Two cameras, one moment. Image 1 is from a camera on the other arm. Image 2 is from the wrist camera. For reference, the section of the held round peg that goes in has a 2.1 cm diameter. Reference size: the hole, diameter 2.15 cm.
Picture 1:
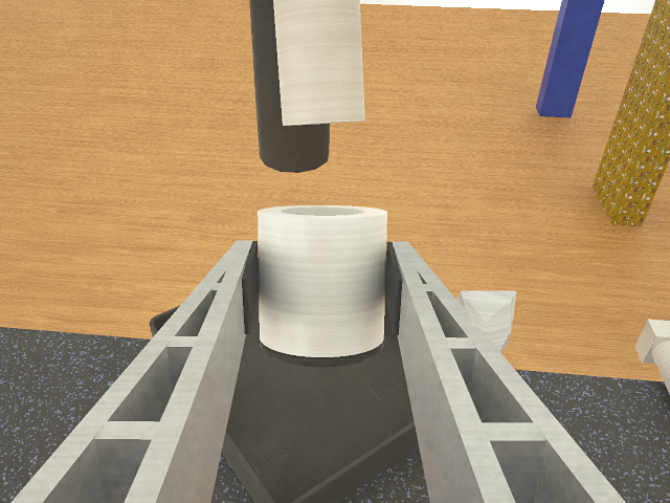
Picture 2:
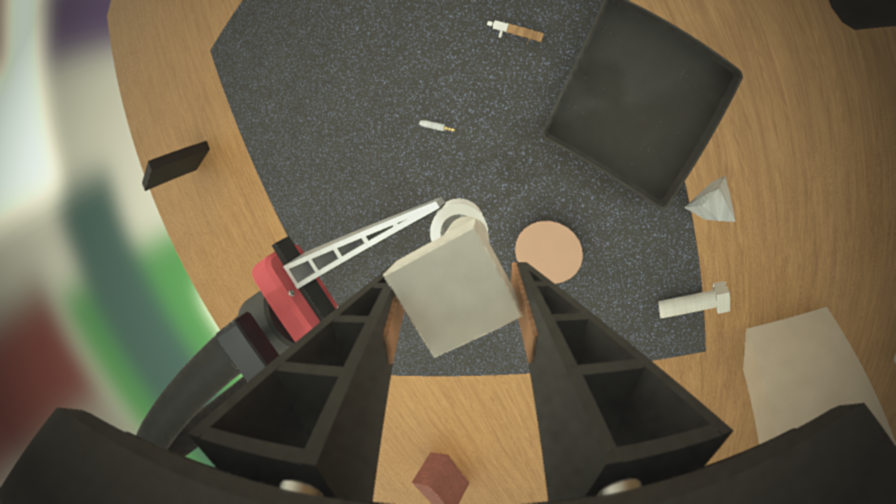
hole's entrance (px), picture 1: (322, 211)
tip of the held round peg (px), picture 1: (323, 123)
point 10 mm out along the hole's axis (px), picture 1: (322, 171)
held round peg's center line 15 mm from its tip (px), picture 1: (320, 61)
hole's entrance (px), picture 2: (459, 232)
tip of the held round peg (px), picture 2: (467, 237)
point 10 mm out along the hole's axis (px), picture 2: (459, 236)
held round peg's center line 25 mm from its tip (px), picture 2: (465, 246)
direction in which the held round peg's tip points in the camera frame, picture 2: [0.10, -0.21, 0.97]
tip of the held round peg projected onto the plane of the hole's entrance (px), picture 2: (466, 229)
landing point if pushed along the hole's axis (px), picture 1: (323, 209)
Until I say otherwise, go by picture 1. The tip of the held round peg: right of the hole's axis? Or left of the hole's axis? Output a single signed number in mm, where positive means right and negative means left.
+0.2
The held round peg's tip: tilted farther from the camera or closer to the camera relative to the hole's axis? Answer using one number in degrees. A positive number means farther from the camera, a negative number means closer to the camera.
+2
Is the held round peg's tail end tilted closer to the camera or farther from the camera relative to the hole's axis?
closer
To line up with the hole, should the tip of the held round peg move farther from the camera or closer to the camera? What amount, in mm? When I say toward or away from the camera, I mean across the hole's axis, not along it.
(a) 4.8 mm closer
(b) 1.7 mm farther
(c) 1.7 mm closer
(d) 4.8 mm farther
a
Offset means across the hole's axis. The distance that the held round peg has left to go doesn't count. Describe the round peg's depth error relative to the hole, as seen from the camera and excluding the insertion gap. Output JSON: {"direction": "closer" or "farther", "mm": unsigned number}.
{"direction": "farther", "mm": 4.8}
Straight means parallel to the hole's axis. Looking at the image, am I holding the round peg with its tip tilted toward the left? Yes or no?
No
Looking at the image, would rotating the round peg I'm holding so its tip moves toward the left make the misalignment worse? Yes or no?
No
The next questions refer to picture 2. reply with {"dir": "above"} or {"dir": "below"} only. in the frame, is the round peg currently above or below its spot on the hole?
{"dir": "above"}
